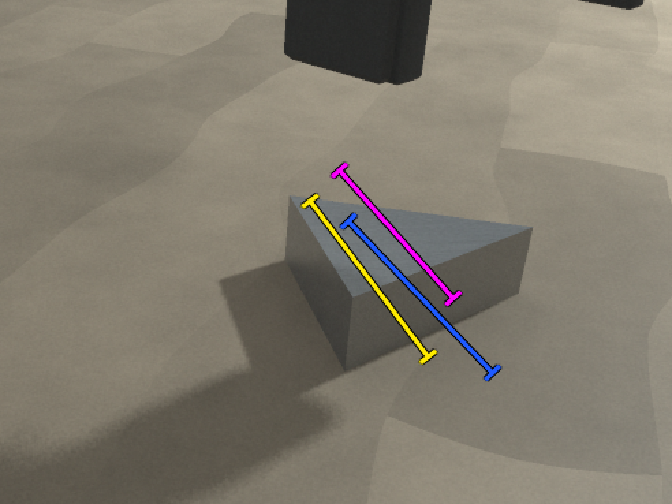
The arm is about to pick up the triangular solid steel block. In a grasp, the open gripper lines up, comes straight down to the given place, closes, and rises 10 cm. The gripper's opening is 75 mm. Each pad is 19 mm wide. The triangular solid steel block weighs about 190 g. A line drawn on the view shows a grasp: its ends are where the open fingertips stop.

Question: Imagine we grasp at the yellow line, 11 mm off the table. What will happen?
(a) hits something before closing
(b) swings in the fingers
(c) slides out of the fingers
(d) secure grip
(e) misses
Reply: d
